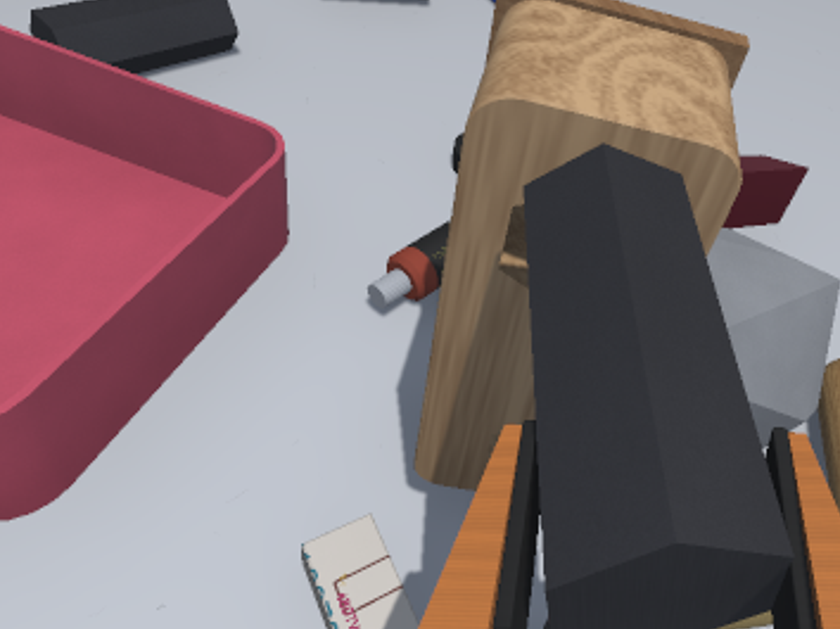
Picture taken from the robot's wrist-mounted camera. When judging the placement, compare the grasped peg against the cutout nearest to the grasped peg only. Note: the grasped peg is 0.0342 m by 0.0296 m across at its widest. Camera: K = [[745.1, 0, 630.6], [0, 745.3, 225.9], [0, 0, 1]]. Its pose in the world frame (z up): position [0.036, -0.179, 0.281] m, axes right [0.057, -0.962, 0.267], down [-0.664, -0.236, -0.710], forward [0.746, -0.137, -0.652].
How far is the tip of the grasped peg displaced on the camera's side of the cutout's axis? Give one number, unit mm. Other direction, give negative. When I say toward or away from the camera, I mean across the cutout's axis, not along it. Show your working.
Tip at [603, 213], cutout at [580, 255]
Gap along the axis ≈ 4.3 mm
Pushed straight in, it lands at [604, 199]
Its miss has a component of 58.0 px closer to the camera
Scale that way ≈ 3.6 px/mm
Offset = 58.0 / 3.6 = 16.1 mm
Answer: 16.1
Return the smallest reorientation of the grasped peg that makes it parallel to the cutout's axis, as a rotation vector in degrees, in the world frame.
[0, -1, -10]
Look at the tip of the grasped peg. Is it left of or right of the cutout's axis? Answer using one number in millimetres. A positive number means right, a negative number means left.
3.8
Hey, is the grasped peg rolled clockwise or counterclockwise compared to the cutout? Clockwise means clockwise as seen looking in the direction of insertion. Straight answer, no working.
counterclockwise
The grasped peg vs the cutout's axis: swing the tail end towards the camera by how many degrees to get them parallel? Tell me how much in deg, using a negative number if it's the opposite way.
1
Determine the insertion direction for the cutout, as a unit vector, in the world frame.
[1.00, 0.03, 0.00]
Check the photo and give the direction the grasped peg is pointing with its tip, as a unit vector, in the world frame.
[0.98, 0.20, -0.02]
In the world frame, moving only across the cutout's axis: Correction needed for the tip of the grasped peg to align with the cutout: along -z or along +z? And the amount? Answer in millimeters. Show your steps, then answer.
Move right ≈ -3.8 mm, along [0.03, -0.99, 0.16]
Move farther from the camera ≈ 16.1 mm, along [0.00, -0.16, -0.99]
z: -3.8 × 0.16 + 16.1 × -0.99 = -16.5 mm
Answer: 16.5 mm -z
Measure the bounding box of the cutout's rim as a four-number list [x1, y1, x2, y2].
[499, 192, 663, 309]
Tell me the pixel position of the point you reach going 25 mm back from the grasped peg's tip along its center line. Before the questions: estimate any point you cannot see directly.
[620, 312]
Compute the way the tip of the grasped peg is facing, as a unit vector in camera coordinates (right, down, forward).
[-0.14, -0.69, 0.71]
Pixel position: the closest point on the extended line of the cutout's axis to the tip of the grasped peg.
[579, 269]
